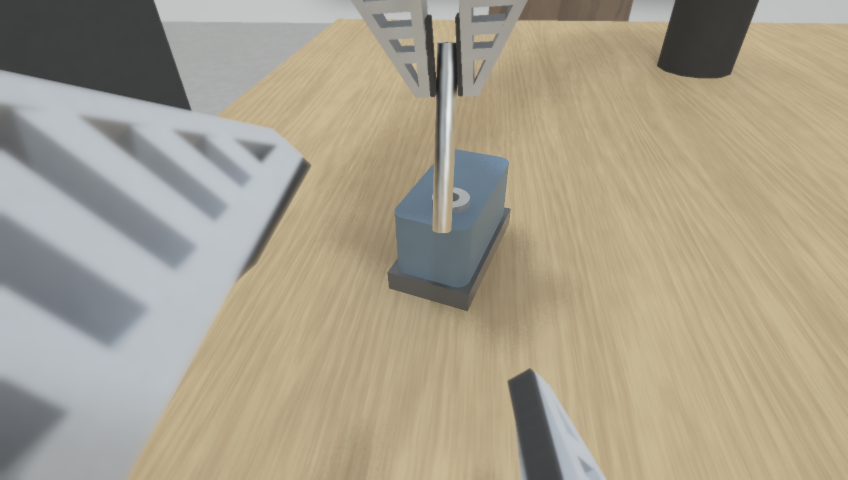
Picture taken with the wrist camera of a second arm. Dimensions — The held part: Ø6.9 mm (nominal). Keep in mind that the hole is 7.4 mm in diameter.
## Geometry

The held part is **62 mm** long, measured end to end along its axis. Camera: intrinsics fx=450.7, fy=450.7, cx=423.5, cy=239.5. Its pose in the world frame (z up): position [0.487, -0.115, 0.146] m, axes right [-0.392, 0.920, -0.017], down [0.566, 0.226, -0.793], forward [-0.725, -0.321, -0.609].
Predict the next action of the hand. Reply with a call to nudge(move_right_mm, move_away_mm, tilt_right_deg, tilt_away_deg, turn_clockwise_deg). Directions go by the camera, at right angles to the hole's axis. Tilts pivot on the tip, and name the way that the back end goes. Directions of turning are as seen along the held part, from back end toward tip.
nudge(3.3, 31.2, -1, -14, 0)

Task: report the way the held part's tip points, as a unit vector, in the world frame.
[0.23, 0.06, -0.97]

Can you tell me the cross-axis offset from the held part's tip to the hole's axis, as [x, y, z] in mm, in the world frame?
[-30.4, -7.7, 0.0]

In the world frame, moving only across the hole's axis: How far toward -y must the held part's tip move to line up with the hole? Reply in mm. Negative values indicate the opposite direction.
7.7

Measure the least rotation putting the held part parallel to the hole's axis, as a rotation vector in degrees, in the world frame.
[-4, 13, 0]

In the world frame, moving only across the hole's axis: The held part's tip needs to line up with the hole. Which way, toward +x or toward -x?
-x
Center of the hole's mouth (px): [450, 196]
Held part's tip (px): [441, 229]
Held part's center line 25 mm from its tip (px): [444, 161]
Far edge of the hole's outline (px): [450, 192]
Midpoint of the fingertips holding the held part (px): [447, 94]
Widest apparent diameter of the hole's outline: 17 px
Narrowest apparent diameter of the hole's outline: 9 px
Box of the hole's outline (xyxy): [442, 192, 459, 201]
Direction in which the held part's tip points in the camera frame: [-0.02, 0.92, 0.40]
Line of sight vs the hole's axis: 58°
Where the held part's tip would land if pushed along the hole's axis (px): [441, 241]
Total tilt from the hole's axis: 14°
